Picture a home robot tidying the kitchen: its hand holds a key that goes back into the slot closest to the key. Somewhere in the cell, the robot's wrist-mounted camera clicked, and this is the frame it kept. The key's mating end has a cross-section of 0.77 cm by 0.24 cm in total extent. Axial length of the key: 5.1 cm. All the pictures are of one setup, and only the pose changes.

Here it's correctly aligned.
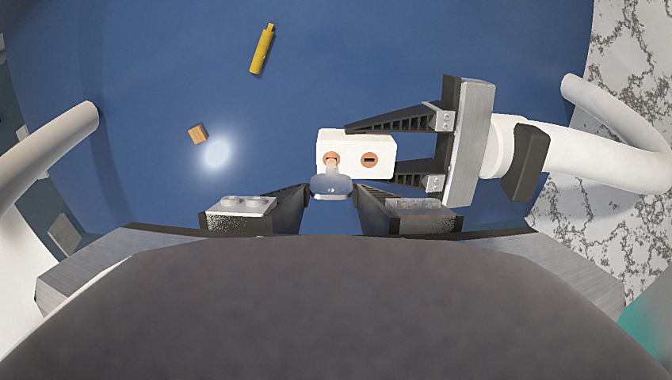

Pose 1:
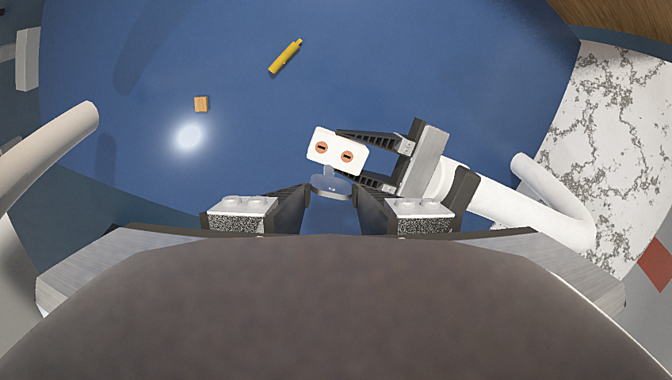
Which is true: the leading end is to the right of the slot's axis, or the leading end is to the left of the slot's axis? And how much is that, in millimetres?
5 mm right
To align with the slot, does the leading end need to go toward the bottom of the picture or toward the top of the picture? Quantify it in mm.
3 mm down
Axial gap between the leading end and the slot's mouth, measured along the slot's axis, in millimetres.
Hard to tell when looking along the axis: roughly 62 to 89 mm. A look from the side would settle it.

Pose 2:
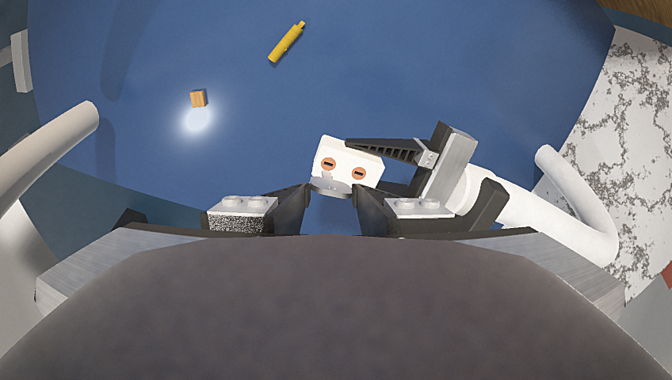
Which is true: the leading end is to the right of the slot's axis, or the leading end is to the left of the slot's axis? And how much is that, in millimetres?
2 mm left
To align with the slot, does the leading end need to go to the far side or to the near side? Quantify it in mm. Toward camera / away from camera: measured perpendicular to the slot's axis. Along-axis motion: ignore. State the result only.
6 mm to the far side
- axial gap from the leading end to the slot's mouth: 27 mm
